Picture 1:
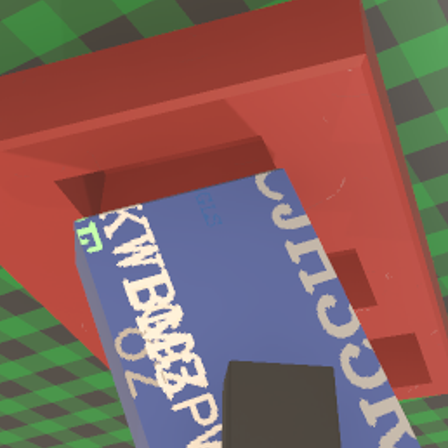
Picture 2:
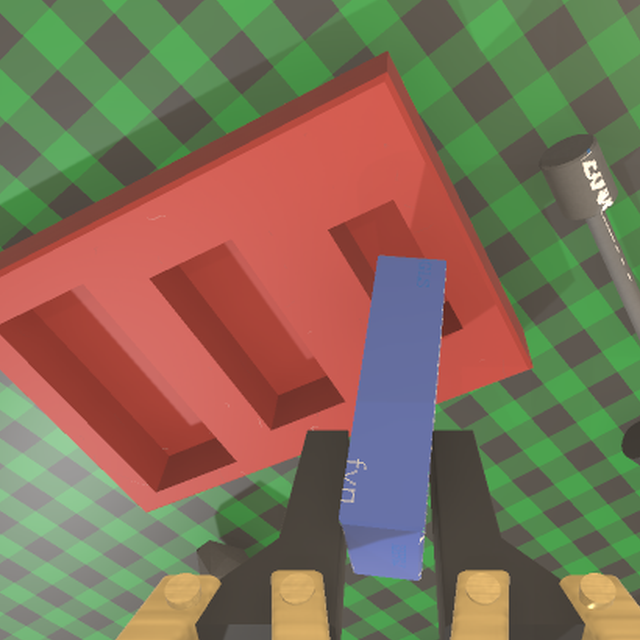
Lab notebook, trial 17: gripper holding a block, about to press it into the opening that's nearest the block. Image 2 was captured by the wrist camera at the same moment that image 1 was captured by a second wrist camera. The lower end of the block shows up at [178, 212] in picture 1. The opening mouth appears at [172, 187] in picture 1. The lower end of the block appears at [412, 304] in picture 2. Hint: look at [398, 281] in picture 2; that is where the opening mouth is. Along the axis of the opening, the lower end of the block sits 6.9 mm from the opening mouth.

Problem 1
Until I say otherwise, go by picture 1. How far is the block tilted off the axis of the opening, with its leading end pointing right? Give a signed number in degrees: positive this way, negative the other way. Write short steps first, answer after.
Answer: Leading end at [178, 212]
20 mm back along its center line: [227, 331]
If it were straight, that would be at [169, 330]
The difference has a component of 57.8 px right
At about 7.31 px/mm, that's 57.8 / 7.31 = 7.9 mm
Its tail end leans asin(7.9 / 20) = 23° that way, so its leading end points left
So: -23

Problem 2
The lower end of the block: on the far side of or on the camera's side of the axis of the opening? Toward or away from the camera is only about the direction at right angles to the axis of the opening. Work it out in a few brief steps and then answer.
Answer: Picture 1: leading end at [178, 212], opening at [172, 187]
Picture 2: leading end at [412, 304], opening at [398, 281]
Let g be the gap along the axis, d the offset away from picture 1's camera, and s the offset to the right in picture 1
s ≈ 1.3 mm
In picture 1 it looks 3.7 mm out along the axis: 0.78 g + 0.63 d = 3.7
In picture 2 it looks 2.7 mm across the axis (right is positive): -1.0 d = 2.7
Solving: g = 6.9 mm, d = -2.7 mm
So: camera's side

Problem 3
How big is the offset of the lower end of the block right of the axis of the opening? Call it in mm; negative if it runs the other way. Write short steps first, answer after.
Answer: Leading end at [178, 212], opening at [172, 187]
Gap along the axis ≈ 6.9 mm
Pushed straight in, it lands at [181, 177]
Its miss has a component of 8.2 px right
Scale that way ≈ 6.41 px/mm
Offset = 8.2 / 6.41 = 1.3 mm
So: 1.3

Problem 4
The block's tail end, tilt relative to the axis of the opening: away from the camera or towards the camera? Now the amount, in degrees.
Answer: away, 7°

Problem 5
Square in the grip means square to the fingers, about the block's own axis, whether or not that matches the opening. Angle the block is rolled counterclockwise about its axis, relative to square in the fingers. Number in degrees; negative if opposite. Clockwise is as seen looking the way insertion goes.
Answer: 1

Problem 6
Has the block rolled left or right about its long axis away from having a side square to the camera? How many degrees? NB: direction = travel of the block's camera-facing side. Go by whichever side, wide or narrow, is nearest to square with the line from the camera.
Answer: right, 16°

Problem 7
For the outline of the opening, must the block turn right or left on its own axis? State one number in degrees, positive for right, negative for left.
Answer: -27

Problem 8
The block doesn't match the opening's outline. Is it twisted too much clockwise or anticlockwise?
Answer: clockwise

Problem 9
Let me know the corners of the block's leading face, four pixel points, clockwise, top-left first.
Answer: [76, 219], [278, 168], [265, 207], [78, 257]

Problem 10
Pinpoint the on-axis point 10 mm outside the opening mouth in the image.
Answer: [168, 239]

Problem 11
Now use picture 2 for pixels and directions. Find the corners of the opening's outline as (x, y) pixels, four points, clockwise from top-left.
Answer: [327, 229], [393, 199], [463, 328], [403, 352]

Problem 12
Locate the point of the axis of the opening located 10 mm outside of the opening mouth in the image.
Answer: [398, 307]

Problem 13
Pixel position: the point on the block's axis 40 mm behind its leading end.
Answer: [390, 499]

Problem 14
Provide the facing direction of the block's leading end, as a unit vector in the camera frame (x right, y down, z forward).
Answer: [0.11, -0.84, 0.54]

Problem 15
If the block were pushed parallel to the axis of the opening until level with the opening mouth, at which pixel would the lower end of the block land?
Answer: [411, 286]
